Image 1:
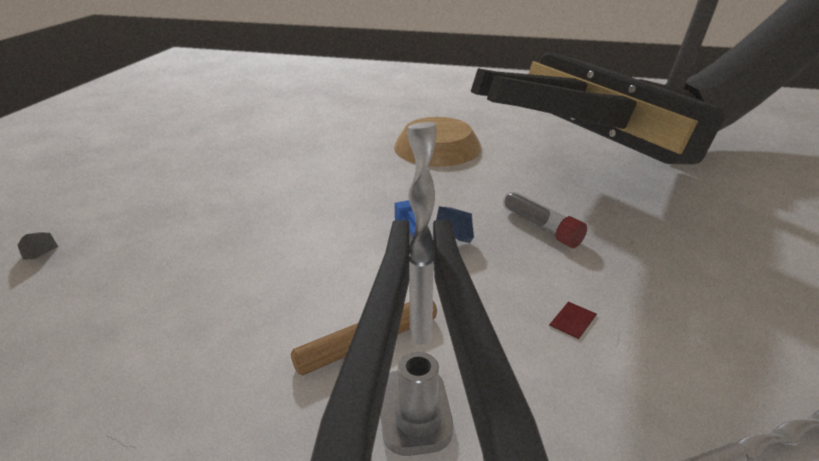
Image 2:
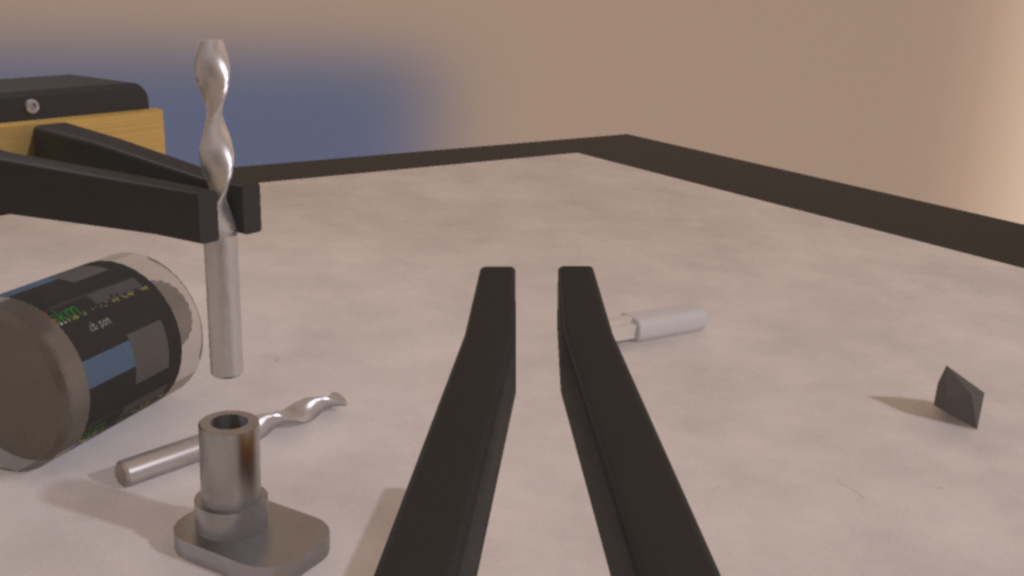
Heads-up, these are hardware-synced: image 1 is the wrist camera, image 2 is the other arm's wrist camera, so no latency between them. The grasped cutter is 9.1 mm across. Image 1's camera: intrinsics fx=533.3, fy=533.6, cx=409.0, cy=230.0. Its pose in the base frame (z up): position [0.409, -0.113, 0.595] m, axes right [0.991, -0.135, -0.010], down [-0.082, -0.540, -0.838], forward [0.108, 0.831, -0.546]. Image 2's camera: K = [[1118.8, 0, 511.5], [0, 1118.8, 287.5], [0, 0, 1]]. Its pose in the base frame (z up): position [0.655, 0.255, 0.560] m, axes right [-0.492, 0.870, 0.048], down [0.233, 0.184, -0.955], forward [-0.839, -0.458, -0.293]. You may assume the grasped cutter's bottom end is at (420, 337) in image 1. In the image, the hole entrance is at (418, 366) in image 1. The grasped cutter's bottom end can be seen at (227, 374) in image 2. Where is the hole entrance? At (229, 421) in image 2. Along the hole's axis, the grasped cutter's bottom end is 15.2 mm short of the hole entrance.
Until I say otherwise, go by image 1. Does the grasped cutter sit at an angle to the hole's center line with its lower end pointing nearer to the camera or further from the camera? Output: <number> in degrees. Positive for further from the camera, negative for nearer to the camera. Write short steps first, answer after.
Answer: If it were straight, the grasped cutter would be seen about 46° from end-on
It's seen about 44° from end-on
Its back end leans 46 - 44 = 2° nearer to the camera, so its lower end points further from the camera
So: 2
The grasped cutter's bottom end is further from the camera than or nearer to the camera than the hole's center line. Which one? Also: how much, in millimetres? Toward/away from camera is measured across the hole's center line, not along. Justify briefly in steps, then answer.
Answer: Image 1: lower end at (420, 337), hole at (418, 366)
Image 2: lower end at (227, 374), hole at (229, 421)
Let g be the gap along the axis, d the offset away from image 1's camera, and s the offset to the right in image 1
s ≈ 1.1 mm
In image 1 it looks 11.2 mm out along the axis: 0.68 g + 0.74 d = 11.2
In image 2 it looks 13.3 mm out along the axis: 0.91 g - 0.32 d - 0.25 s = 13.3
Solving: g = 15.3 mm, d = 1.1 mm
So: further, 1.1 mm
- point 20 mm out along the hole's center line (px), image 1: (418, 331)
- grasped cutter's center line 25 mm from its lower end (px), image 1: (421, 291)
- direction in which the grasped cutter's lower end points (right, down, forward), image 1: [0.01, 0.82, 0.57]
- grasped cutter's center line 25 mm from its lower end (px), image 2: (223, 290)
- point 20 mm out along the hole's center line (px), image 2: (227, 356)
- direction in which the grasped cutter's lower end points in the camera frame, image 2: [-0.02, 0.96, 0.28]
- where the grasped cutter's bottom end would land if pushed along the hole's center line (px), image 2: (228, 424)
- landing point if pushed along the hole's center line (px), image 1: (420, 363)
